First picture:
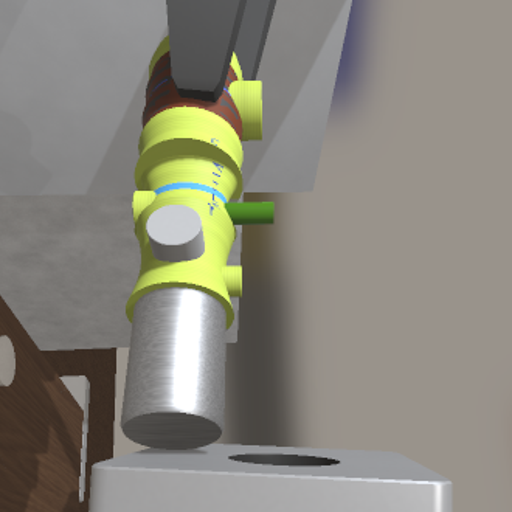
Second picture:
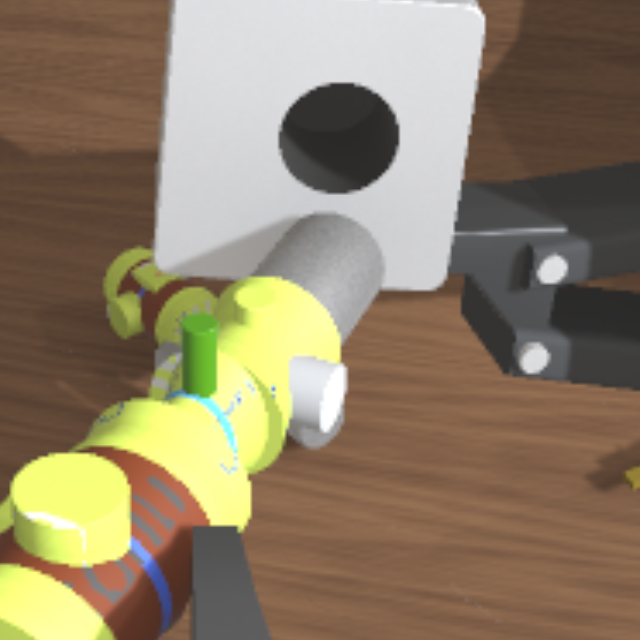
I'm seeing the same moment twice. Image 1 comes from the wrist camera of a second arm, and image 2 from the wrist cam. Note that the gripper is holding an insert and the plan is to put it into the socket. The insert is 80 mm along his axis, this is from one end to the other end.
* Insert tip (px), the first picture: (172, 432)
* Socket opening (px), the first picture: (284, 459)
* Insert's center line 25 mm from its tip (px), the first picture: (182, 283)
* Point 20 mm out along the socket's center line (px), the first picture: (290, 311)
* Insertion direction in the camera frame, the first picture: [-0.04, 1.00, -0.08]
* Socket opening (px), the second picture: (339, 139)
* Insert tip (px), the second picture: (335, 258)
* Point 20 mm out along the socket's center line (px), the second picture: (354, 212)
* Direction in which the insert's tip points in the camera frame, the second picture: [0.41, -0.38, 0.83]
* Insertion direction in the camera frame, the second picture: [-0.03, -0.36, 0.93]
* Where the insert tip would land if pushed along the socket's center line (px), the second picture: (333, 247)
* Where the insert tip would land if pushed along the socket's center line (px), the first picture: (171, 455)

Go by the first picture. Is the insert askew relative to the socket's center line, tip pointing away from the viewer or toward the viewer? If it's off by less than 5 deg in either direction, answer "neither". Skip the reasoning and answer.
Toward

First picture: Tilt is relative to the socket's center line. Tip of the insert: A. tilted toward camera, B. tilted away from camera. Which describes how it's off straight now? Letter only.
A

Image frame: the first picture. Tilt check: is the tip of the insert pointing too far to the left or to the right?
right

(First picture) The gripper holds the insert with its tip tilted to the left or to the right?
The tip is tilted to the right.

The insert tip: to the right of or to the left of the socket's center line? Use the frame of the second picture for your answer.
Left

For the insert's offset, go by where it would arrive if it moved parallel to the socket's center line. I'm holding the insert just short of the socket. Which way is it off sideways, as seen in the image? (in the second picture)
Left.
